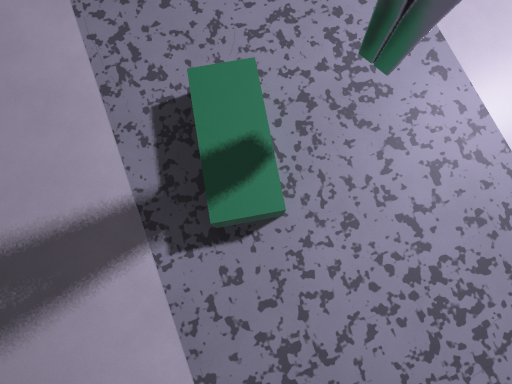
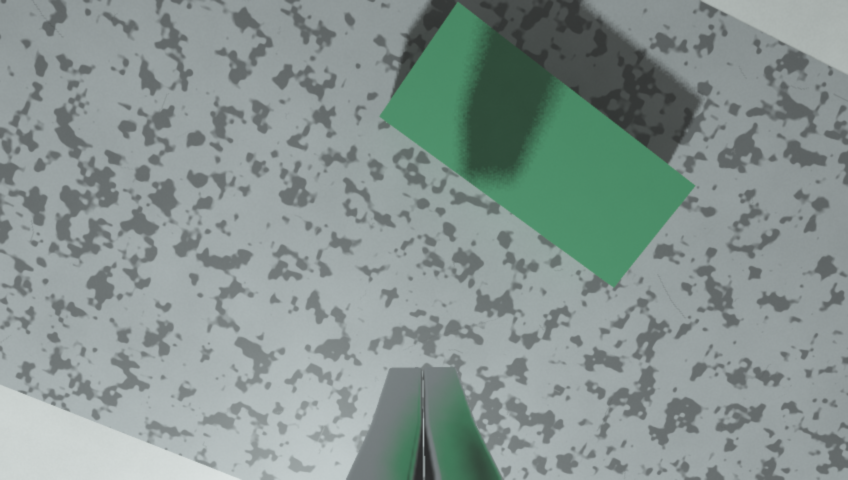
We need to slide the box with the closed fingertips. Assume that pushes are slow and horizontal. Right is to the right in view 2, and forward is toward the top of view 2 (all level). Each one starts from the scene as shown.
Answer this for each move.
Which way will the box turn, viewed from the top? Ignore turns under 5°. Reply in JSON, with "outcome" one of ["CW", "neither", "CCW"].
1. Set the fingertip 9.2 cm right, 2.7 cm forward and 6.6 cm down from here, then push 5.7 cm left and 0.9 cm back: {"outcome": "CW"}
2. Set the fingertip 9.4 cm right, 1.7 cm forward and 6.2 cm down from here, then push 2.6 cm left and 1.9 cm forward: {"outcome": "neither"}
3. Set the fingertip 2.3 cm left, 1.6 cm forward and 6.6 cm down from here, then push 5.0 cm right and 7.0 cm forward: {"outcome": "CW"}
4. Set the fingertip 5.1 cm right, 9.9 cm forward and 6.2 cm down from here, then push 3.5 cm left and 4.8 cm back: {"outcome": "CCW"}
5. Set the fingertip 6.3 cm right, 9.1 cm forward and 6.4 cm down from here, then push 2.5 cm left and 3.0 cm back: {"outcome": "neither"}
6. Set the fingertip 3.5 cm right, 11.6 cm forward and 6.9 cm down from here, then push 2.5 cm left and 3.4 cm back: {"outcome": "CCW"}
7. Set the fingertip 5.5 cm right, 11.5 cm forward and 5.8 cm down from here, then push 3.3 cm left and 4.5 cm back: {"outcome": "CCW"}
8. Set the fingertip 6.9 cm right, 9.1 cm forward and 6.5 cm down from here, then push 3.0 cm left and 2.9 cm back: {"outcome": "neither"}
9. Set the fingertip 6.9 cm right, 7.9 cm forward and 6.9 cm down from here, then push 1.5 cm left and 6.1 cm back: {"outcome": "CW"}
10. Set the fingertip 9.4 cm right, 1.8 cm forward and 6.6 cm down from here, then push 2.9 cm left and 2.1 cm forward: {"outcome": "neither"}
